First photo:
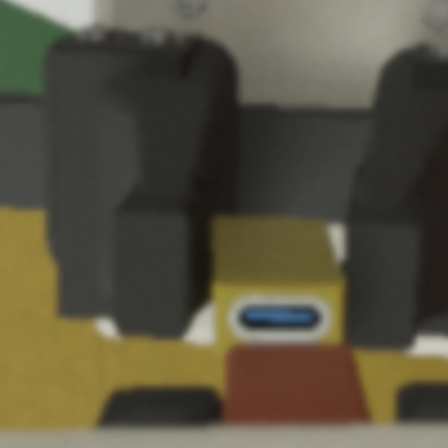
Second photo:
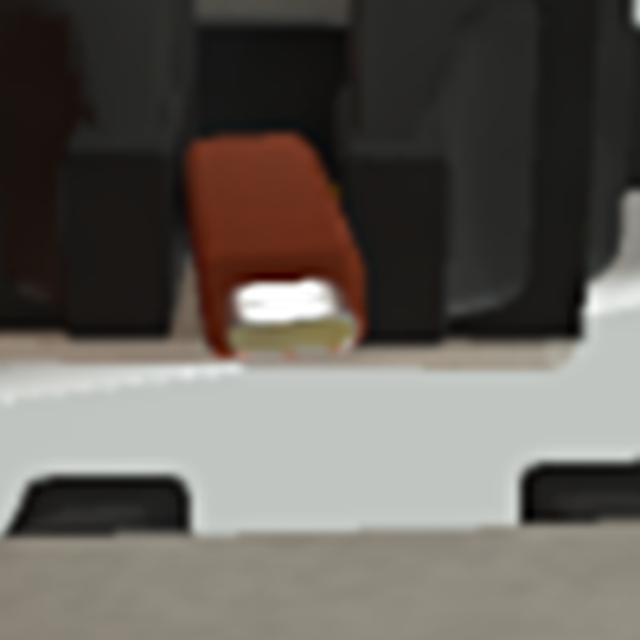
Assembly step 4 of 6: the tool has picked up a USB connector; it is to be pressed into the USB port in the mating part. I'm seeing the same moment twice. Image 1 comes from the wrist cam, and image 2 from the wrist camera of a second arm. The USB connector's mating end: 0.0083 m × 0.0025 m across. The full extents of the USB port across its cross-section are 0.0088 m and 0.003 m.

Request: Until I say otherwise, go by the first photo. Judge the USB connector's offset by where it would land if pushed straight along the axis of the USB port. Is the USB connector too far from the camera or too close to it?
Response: Too close to the camera, by 6.2 mm.
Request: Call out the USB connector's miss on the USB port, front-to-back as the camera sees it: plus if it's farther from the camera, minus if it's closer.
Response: -6.2 mm
